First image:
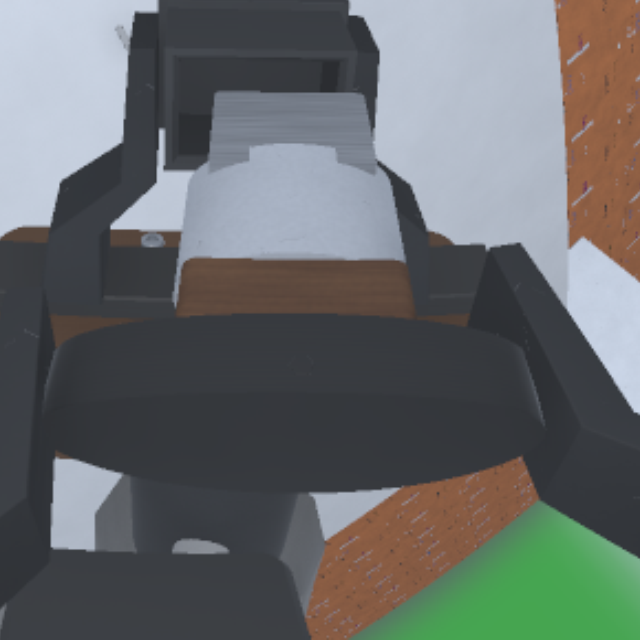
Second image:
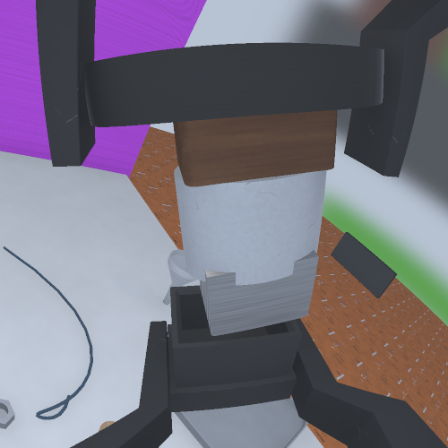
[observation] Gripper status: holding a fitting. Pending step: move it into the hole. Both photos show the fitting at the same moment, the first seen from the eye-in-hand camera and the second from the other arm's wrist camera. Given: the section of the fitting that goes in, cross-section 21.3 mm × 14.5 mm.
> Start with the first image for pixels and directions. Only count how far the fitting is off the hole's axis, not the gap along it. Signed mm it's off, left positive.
-3.9 mm

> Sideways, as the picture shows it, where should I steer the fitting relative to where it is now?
Further left

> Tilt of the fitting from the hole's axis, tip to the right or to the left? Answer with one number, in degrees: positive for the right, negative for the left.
5

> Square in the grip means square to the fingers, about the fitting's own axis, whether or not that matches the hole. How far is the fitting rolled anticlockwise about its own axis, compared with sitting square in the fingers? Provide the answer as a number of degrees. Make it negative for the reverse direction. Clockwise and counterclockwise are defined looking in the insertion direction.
0

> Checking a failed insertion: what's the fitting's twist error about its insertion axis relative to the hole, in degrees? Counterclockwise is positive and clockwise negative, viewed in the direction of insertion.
3°

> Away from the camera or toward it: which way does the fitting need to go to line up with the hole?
toward

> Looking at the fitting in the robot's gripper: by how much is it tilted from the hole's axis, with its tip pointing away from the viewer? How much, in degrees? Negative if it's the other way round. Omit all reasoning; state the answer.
-3

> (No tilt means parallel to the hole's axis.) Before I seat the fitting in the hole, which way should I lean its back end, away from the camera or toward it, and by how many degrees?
Toward the camera, by 3 degrees.
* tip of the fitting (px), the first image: [287, 131]
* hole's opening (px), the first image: [257, 113]
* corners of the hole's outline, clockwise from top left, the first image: [180, 62], [341, 64], [329, 160], [178, 158]
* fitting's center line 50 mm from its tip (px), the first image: [293, 420]
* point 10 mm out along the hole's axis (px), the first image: [263, 150]
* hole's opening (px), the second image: [231, 310]
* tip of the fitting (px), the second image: [251, 305]
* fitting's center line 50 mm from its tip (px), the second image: [249, 64]
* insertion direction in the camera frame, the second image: [0.04, 0.91, 0.42]
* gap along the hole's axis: 2.4 mm
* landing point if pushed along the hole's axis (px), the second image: [250, 312]
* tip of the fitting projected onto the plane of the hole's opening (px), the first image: [285, 123]

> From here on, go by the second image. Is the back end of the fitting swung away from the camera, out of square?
No

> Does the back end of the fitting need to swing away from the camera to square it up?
Yes
